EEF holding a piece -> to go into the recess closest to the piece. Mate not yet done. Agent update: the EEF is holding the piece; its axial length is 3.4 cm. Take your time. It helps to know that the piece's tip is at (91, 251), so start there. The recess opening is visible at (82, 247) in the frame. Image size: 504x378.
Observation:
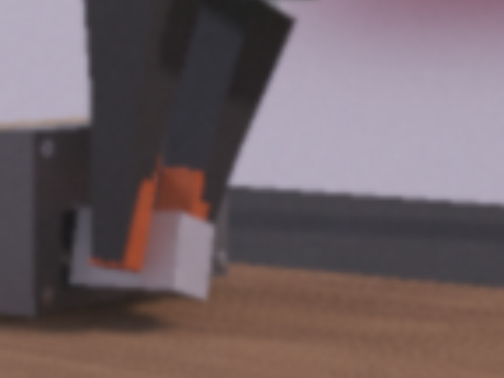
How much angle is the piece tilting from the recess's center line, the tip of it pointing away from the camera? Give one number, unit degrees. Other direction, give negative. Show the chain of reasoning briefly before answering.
If it were straight, the piece would be seen about 57° from end-on
It's seen about 61° from end-on
Its back end leans 61 - 57 = 4° away from the camera, so its tip points toward the camera
Answer: -4

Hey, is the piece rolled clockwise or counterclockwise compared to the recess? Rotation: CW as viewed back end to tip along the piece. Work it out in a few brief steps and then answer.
Across its tip, its midline runs from (87, 288) to (95, 215)
Matched to the recess, that would run from (92, 288) to (91, 214)
So it's rolled about 15° clockwise
Answer: clockwise

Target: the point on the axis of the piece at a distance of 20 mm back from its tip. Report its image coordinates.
(151, 254)

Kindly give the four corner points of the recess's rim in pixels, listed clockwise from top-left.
(60, 211), (102, 205), (103, 281), (61, 289)

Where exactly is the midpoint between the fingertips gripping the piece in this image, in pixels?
(142, 277)

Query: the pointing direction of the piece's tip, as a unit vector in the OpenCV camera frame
[-0.84, -0.01, 0.55]

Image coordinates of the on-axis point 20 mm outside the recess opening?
(139, 250)

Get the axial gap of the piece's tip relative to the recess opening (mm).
2.2

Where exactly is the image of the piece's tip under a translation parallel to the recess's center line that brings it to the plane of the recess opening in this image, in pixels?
(85, 251)

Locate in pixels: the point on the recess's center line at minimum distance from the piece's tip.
(88, 247)

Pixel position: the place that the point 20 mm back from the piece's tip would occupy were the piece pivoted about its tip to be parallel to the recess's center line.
(148, 255)
